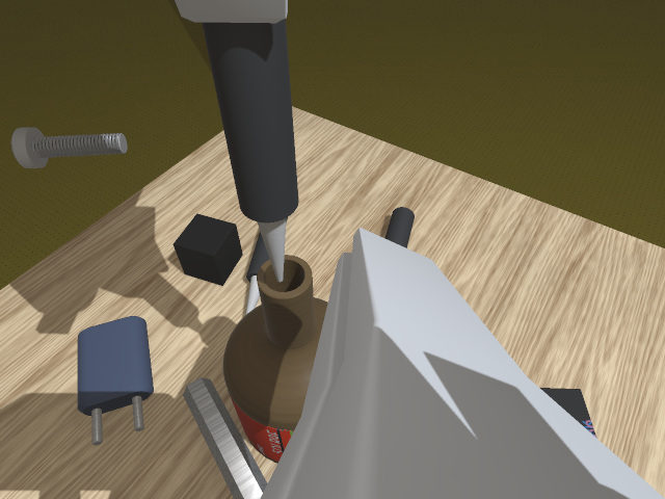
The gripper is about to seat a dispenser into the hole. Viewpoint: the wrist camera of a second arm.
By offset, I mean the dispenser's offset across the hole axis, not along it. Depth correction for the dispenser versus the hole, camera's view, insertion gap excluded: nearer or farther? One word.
farther

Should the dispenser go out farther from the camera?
Yes

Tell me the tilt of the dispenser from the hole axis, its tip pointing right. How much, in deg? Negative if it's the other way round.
0

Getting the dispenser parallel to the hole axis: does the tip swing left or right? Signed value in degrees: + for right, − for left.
0

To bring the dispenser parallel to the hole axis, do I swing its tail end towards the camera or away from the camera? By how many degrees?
0°
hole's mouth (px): (284, 275)
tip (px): (280, 279)
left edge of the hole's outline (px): (263, 278)
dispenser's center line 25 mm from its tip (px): (272, 224)
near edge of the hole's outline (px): (286, 291)
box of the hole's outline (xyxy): [263, 259, 305, 292]
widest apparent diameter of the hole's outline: 41 px
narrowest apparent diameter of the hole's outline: 32 px
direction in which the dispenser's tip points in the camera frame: [0.00, 0.65, 0.76]
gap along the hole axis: 6.4 mm
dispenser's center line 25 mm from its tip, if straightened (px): (272, 224)
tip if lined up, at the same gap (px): (282, 263)
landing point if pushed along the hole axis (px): (281, 291)
